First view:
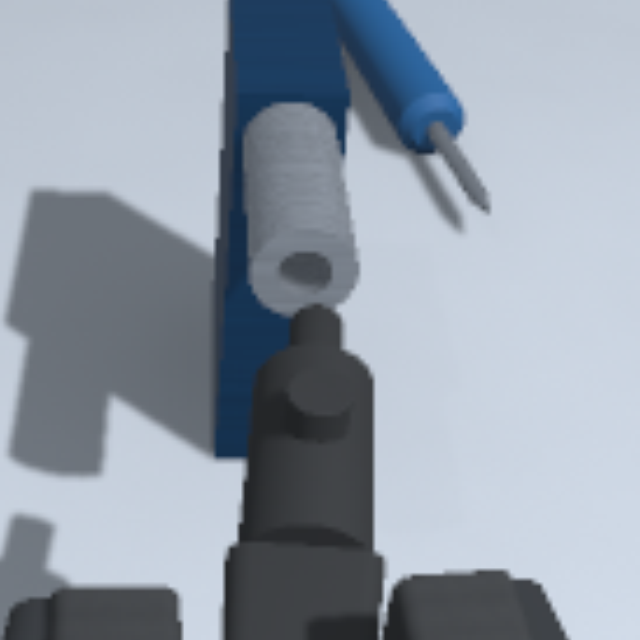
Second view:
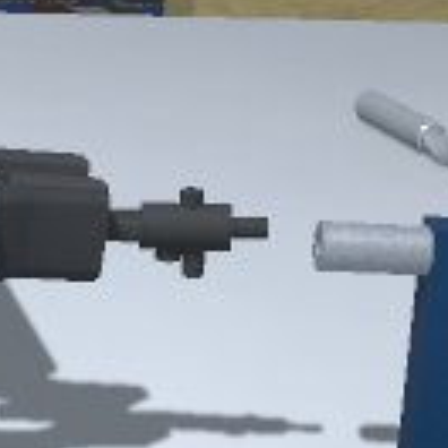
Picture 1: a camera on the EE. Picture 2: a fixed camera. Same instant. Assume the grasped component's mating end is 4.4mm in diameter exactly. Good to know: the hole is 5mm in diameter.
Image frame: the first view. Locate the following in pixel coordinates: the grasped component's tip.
[316, 323]
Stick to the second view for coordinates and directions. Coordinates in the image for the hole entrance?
[318, 245]
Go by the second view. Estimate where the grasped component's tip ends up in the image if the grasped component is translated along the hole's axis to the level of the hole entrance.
[320, 231]
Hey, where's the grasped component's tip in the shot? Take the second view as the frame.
[267, 228]
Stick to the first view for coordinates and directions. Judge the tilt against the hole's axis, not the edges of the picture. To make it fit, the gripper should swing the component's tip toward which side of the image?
Left
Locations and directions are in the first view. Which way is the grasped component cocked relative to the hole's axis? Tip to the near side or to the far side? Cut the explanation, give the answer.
near side
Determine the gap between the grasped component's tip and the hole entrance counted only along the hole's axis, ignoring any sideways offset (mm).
10.7 mm
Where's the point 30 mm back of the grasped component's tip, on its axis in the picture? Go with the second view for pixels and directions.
[116, 225]
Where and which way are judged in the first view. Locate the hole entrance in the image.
[304, 273]
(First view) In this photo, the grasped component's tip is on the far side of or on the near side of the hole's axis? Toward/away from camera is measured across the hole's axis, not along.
near side
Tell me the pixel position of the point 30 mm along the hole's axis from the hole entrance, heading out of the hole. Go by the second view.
[170, 238]
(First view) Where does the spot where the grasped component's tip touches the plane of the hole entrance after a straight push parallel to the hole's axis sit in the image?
[307, 247]
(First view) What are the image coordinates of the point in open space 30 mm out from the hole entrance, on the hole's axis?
[329, 522]
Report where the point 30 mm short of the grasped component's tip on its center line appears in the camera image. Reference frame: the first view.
[300, 623]
